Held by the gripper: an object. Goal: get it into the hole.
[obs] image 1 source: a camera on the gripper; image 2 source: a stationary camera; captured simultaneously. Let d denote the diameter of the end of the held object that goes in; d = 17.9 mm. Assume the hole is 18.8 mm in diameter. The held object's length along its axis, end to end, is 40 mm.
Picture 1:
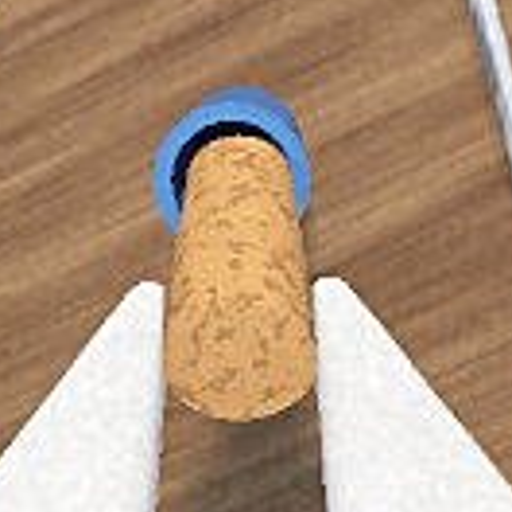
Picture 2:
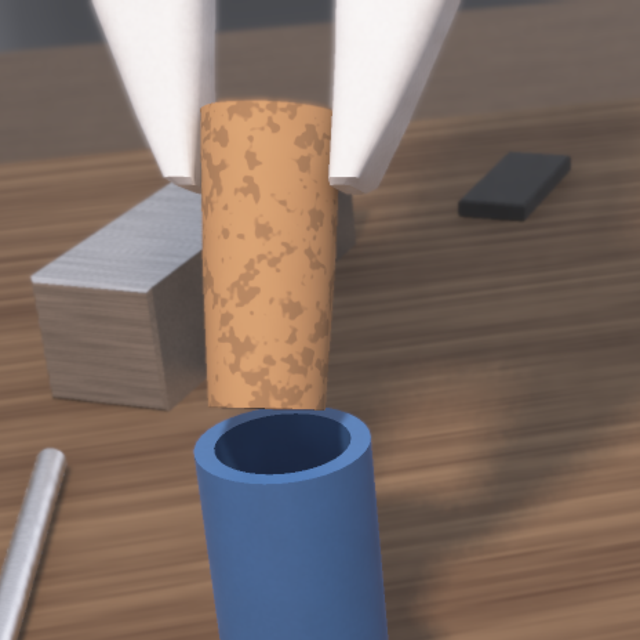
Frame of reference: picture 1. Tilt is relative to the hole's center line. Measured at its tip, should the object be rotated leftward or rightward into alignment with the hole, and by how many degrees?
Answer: Rightward, 2°
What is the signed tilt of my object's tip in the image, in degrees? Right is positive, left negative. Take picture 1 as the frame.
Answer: -2°
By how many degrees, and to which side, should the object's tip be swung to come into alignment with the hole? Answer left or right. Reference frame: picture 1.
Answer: 2 degrees, right
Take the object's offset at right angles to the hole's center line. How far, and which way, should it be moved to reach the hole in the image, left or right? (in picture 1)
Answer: 1.4 mm left
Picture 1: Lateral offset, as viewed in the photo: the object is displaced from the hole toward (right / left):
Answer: Right
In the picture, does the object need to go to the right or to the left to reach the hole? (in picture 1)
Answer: It needs to go to the left.
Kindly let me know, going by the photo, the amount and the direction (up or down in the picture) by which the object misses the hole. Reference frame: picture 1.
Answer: Up, 0.7 mm
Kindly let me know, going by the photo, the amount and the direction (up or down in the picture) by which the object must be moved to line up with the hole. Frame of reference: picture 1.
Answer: Down, 0.7 mm
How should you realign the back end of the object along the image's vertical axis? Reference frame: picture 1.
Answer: Tilt it up
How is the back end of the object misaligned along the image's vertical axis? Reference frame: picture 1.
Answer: Tilted down
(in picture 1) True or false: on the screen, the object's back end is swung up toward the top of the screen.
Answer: False
